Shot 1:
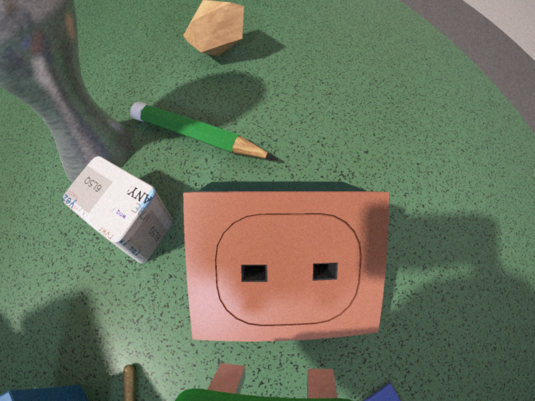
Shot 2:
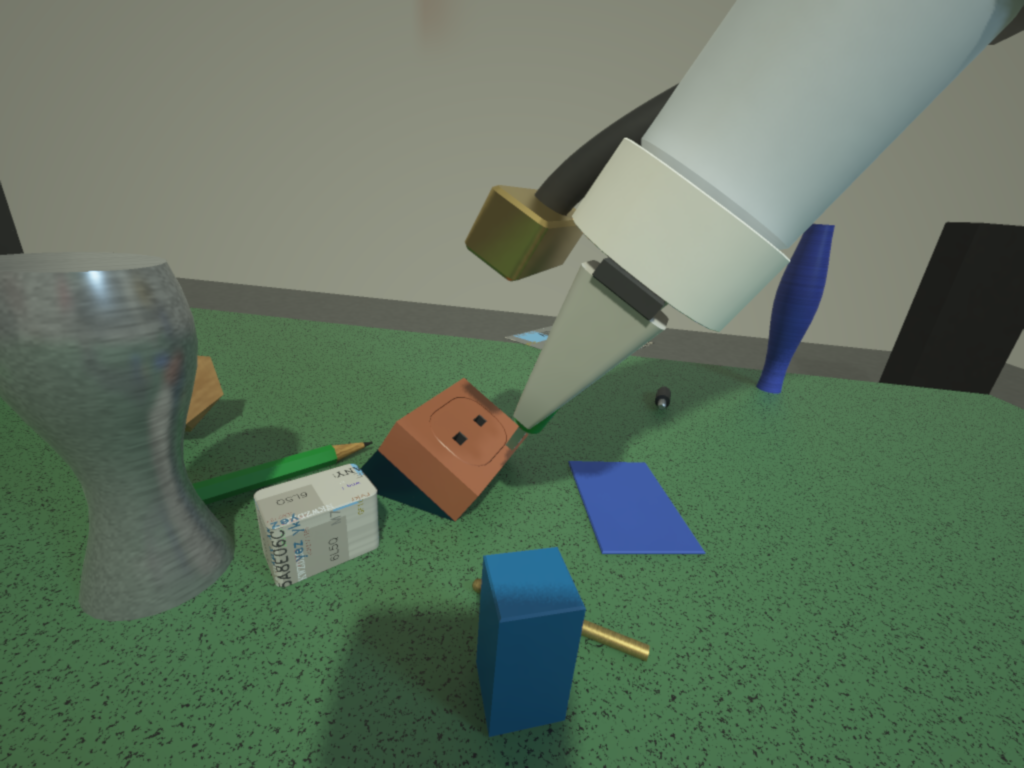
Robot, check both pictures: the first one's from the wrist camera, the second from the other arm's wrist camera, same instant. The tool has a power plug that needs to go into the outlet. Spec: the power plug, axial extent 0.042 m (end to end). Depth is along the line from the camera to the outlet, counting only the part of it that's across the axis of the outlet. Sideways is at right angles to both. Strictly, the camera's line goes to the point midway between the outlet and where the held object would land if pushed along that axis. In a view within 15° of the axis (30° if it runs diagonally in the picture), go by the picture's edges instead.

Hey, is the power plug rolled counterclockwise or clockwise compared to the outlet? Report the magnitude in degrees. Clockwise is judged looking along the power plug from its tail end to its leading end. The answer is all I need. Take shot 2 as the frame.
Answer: Clockwise, 1 degree
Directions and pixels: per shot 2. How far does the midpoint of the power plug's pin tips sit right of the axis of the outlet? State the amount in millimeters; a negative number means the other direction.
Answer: 20.2
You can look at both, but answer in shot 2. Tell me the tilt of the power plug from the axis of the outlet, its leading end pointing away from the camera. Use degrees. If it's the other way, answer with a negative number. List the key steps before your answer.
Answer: If it were straight, the power plug would be seen about 57° from end-on
It's seen about 49° from end-on
Its tail end leans 57 - 49 = 8° closer to the camera, so its leading end points farther from the camera
Answer: 8
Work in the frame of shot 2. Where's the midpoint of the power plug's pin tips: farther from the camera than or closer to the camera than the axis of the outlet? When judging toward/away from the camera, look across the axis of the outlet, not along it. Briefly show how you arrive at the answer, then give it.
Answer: Shot 2: leading end at x=522, y=432, outlet at x=470, y=429
Shot 1: leading end at x=276, y=373, outlet at x=290, y=272
Let g be the gap along the axis, d the offset away from shot 2's camera, and s the offset to the right in shot 2
s ≈ 20.2 mm
In shot 2 it looks 13.5 mm out along the axis: 0.8 g + 0.6 d - 0.03 s = 13.5
In shot 1 it looks -12.1 mm across the axis (right is positive): 0.96 d - 0.29 s = -12.1
Solving: g = 22.5 mm, d = -6.5 mm
Answer: Closer
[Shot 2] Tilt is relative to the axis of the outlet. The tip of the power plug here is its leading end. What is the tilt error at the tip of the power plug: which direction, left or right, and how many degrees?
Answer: Right, 4°
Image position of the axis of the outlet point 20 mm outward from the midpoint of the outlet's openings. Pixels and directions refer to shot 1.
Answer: x=299, y=297
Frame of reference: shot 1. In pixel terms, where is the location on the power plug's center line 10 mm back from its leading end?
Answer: x=272, y=396
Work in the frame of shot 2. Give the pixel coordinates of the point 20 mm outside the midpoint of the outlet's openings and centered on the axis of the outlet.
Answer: x=491, y=402
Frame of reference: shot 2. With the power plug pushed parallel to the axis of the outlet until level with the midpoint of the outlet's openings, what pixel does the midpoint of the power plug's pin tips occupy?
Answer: x=496, y=461
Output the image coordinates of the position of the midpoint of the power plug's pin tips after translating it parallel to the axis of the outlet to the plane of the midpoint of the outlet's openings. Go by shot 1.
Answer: x=272, y=331
